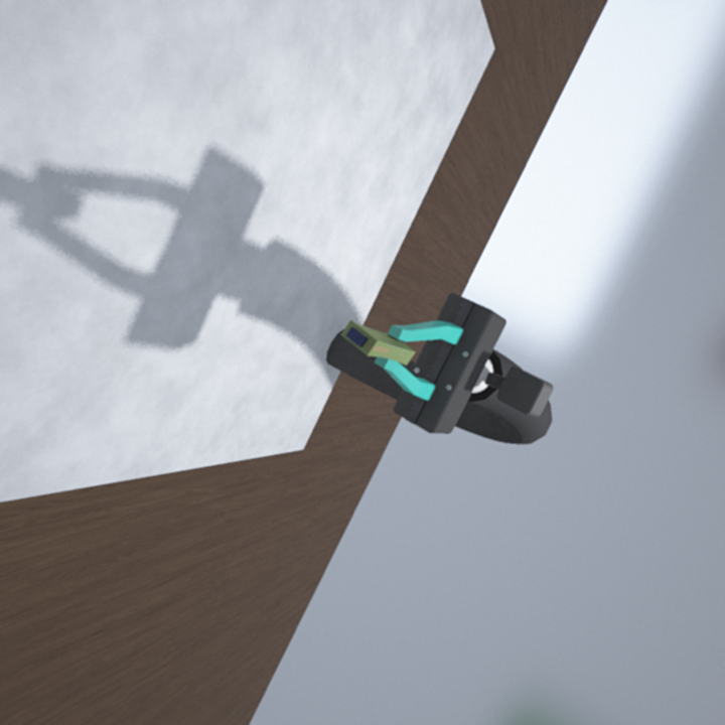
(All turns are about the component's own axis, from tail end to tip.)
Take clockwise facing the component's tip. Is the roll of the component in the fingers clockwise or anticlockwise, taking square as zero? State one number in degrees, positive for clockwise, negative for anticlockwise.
9
